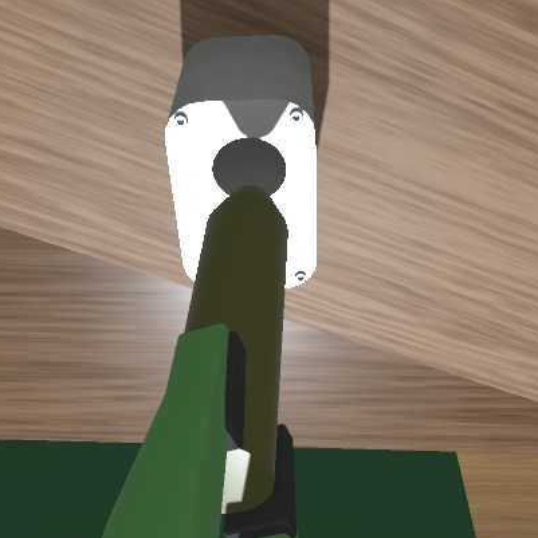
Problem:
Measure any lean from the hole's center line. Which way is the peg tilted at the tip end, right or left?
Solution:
Right
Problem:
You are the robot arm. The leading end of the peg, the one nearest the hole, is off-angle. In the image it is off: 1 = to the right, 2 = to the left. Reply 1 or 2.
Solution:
1
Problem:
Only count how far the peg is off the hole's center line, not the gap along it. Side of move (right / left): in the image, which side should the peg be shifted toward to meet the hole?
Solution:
Left
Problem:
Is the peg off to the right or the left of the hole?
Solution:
It's off to the right.
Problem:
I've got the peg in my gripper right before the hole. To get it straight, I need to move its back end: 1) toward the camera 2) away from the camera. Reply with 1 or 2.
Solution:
1
